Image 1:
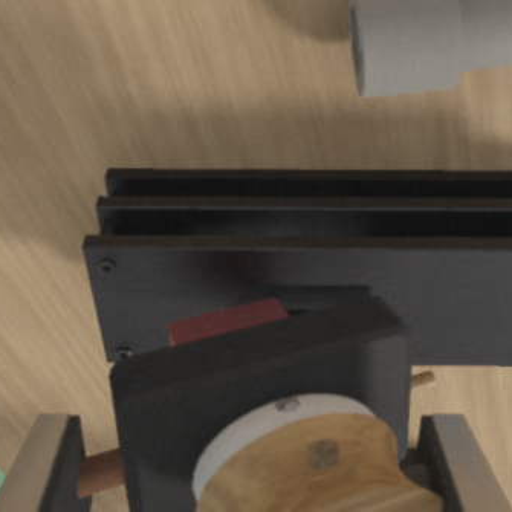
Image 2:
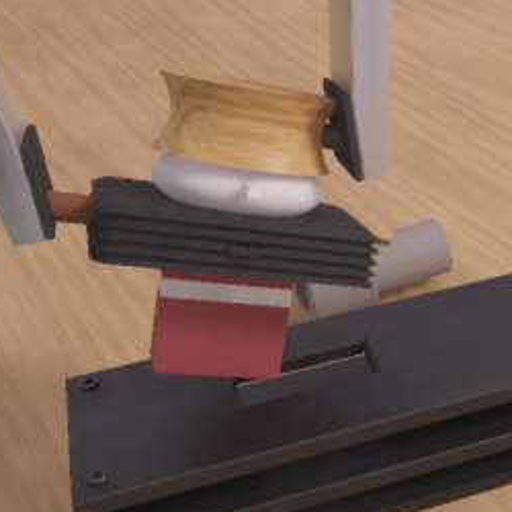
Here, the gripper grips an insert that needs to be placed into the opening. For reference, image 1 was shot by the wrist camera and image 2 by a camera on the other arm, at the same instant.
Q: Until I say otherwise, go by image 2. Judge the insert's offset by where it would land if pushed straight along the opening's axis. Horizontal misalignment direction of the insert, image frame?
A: left
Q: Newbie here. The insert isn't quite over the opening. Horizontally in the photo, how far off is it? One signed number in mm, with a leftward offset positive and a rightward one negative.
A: +20 mm
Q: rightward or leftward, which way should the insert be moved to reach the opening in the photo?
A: rightward
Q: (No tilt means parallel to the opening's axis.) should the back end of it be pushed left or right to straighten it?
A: left
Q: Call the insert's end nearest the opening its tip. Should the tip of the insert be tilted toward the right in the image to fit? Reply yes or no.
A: yes
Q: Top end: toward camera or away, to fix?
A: toward
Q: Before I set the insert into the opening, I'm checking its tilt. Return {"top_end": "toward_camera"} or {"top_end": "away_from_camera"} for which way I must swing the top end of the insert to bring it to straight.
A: {"top_end": "toward_camera"}
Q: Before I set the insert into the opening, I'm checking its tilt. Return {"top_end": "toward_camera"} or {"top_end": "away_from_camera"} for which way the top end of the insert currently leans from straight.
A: {"top_end": "away_from_camera"}
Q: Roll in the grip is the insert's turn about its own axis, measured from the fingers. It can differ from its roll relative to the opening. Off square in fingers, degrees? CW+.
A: -3°
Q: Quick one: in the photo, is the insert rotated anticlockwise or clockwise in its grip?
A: It's rotated anticlockwise in its grip.
